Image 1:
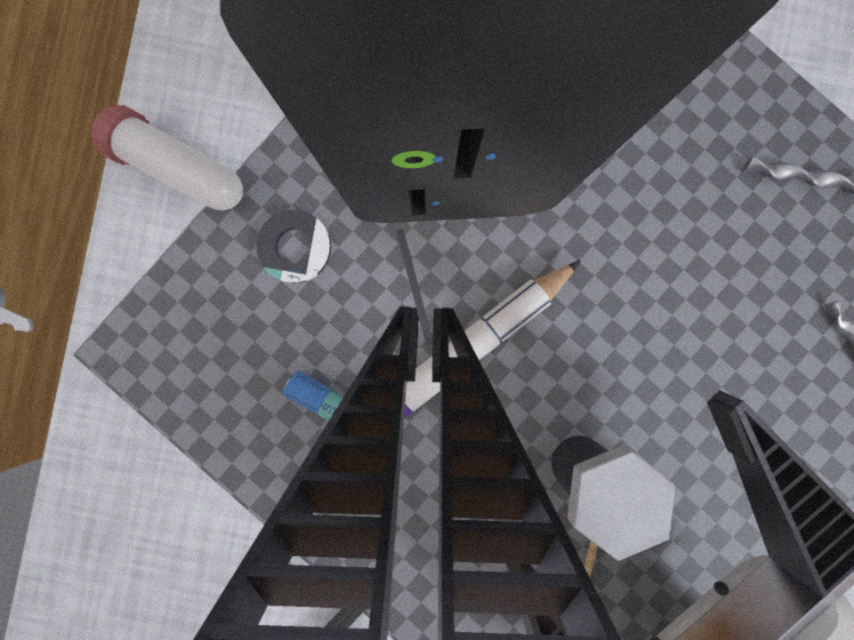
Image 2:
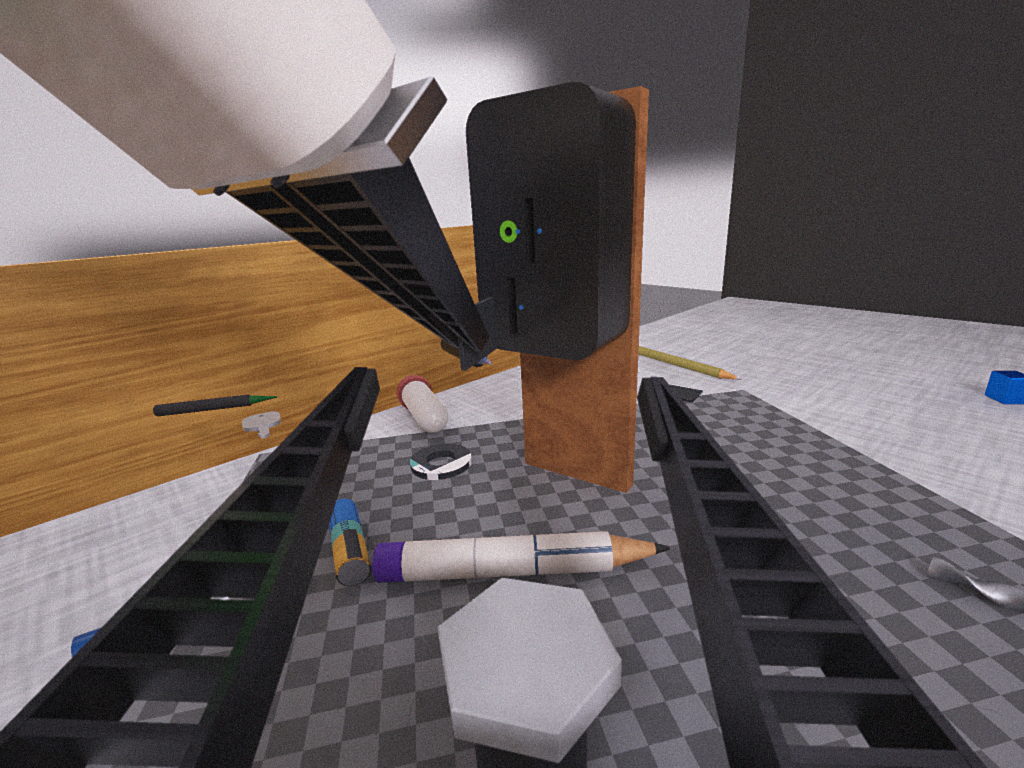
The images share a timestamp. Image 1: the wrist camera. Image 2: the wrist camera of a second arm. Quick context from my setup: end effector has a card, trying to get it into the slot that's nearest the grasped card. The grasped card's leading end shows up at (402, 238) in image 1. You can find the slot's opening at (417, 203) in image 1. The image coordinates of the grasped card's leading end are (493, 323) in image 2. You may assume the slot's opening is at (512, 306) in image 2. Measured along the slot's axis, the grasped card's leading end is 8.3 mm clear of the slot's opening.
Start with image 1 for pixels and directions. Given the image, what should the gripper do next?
Tilt the card's back end 12° left, pivoting on its leading end. Move the card 5.1 mm right and 6.6 mm toward the camera. Then push it straight in.
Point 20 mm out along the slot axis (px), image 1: (421, 273)
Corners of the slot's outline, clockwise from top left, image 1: (408, 189), (425, 188), (425, 214), (412, 215)
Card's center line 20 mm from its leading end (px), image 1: (419, 303)
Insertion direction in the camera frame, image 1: [-0.05, -1.00, 0.01]
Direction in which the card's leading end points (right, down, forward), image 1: [-0.26, -0.97, 0.01]
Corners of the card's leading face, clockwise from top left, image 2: (489, 297), (493, 297), (497, 348), (493, 348)
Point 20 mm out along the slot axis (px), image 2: (486, 315)
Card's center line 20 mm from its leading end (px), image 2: (473, 334)
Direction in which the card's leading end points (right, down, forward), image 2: [0.38, -0.35, 0.86]
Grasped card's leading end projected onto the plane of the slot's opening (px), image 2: (503, 319)
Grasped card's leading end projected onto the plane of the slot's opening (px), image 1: (400, 210)
